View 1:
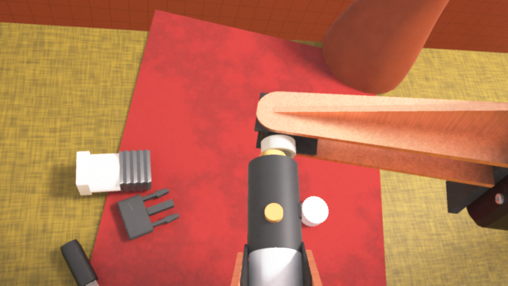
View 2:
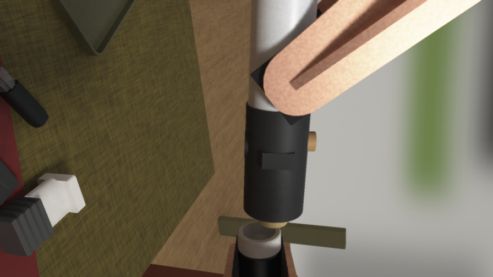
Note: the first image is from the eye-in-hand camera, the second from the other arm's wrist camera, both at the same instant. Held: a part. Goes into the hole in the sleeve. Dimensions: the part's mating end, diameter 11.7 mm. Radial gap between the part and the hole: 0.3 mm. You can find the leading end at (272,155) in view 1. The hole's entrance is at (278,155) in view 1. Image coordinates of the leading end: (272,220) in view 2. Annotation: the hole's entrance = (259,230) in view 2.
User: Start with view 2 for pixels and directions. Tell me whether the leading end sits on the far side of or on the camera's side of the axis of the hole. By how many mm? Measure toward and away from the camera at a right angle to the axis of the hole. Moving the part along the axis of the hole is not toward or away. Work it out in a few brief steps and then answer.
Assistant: View 2: leading end at (272,220), hole at (259,230)
View 1: leading end at (272,155), hole at (278,155)
Let g be the gap along the axis, d the offset away from view 2's camera, and s the offset to the right in view 2
s ≈ 4.9 mm
In view 2 it looks 3.7 mm out along the axis: 0.85 g + 0.53 d - 0.01 s = 3.7
In view 1 it looks -2.8 mm across the axis (right is positive): -1.0 d + 0.05 s = -2.8
Solving: g = 2.5 mm, d = 3.0 mm
So: Far side, 3.0 mm
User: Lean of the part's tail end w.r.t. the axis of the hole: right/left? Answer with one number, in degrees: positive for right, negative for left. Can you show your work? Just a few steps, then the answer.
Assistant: Leading end at (272,220)
50 mm back along its center line: (279,88)
If it were straight, that would be at (271,88)
The difference has a component of 8.1 px right
At about 3.01 px/mm, that's 8.1 / 3.01 = 2.7 mm
Its tail end leans asin(2.7 / 50) = 3° that way, so its leading end points left
So: 3
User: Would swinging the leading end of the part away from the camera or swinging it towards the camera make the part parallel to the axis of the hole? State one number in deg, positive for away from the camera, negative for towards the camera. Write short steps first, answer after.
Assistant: Leading end at (272,220)
50 mm back along its center line: (279,88)
If it were straight, that would be at (271,88)
The difference has a component of 0.4 px away from the camera
At about 0.63 px/mm, that's 0.4 / 0.63 = 0.6 mm
Its tail end leans asin(0.6 / 50) = 1° that way, so its leading end points towards the camera
So: 1
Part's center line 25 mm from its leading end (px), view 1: (273,208)
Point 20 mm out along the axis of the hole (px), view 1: (280,196)
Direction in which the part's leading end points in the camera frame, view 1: [0.00, -0.86, 0.51]
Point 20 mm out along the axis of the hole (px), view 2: (258,181)
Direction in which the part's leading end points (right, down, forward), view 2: [-0.03, 0.95, 0.32]
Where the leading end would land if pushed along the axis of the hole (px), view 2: (272,226)
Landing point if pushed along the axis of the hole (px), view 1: (272,150)
